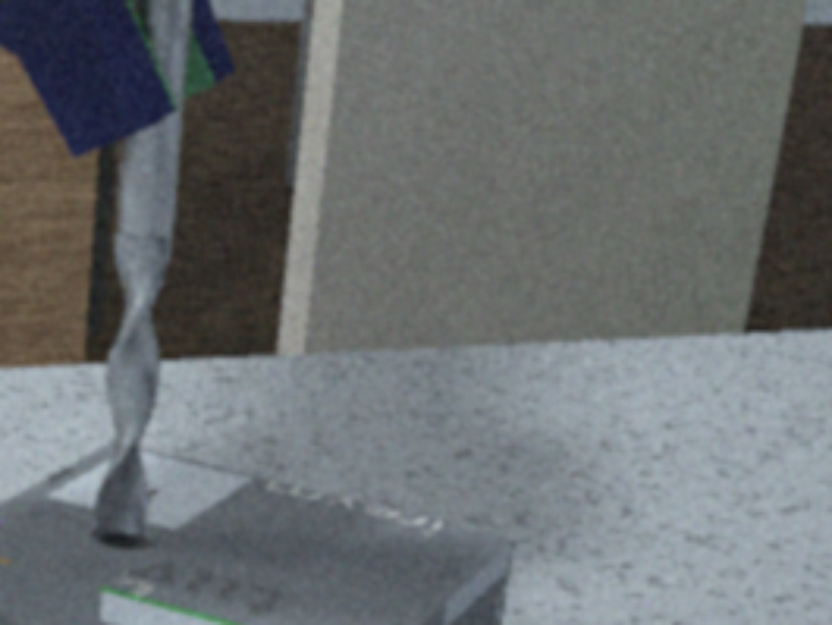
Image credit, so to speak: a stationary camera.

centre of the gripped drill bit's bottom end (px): (120, 527)
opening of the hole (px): (126, 536)
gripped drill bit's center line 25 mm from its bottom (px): (132, 374)
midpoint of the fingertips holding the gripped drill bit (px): (155, 113)
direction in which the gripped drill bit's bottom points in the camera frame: [-0.06, 0.91, 0.42]
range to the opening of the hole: 36.1 cm
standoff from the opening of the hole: 1.4 mm
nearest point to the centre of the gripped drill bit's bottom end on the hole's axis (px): (127, 527)
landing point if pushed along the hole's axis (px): (119, 535)
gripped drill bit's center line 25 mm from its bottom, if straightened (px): (132, 374)
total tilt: 0 degrees
